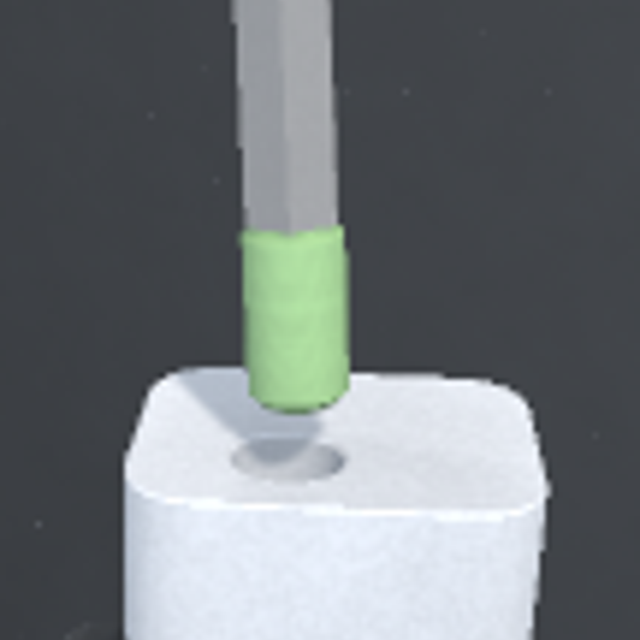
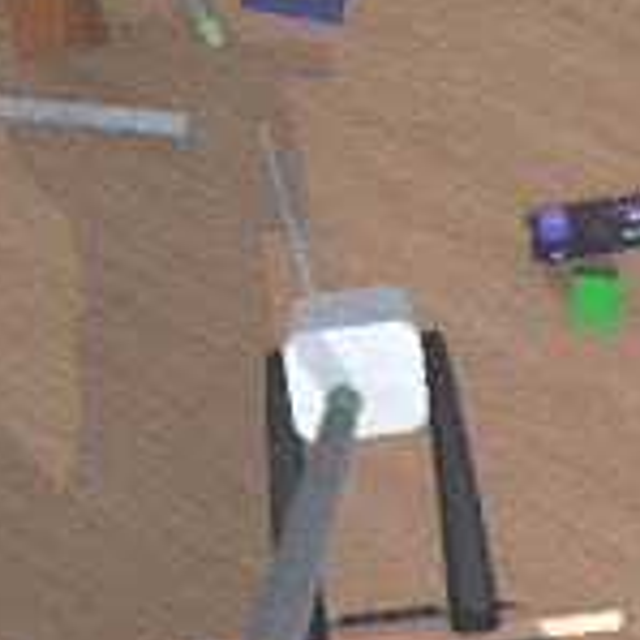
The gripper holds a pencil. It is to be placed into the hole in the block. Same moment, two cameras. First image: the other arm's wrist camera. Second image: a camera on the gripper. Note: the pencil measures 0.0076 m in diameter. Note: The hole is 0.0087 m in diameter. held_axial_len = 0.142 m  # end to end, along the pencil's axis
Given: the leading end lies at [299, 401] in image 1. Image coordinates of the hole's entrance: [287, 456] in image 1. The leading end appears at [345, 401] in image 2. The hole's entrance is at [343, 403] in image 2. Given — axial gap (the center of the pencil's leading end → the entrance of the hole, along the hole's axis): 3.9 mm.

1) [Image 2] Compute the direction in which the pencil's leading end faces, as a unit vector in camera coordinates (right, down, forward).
[0.17, -0.30, 0.94]
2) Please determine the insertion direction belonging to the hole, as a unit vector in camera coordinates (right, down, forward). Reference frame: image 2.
[0.10, -0.32, 0.94]
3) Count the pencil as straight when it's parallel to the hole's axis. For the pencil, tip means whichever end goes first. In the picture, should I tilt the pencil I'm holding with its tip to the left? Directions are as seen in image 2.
Yes
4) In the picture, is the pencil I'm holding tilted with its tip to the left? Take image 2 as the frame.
No
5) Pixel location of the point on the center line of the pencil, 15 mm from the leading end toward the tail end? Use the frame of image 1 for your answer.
[291, 209]
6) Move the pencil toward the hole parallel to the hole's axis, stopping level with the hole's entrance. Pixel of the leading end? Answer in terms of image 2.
[345, 396]
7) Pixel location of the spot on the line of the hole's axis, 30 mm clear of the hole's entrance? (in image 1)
[299, 65]
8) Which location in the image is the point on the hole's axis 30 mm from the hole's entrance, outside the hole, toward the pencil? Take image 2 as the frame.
[343, 443]
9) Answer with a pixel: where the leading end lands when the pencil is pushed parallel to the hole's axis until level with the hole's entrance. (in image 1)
[297, 447]
